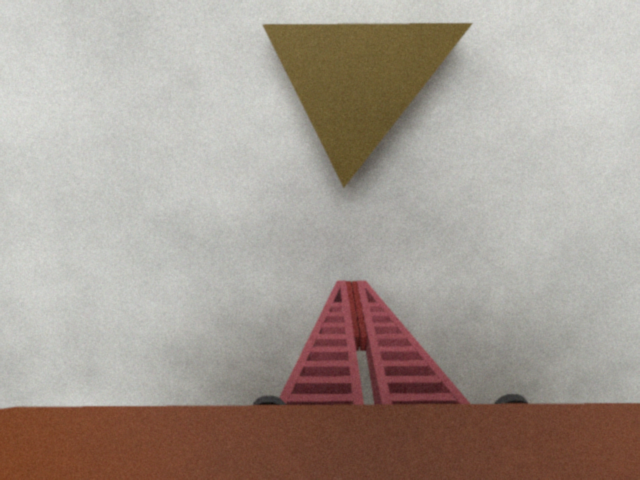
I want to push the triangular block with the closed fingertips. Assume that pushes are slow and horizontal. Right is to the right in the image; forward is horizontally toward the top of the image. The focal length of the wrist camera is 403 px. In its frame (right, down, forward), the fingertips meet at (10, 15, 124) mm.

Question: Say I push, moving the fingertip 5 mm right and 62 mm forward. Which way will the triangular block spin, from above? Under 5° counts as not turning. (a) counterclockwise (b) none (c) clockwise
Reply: b
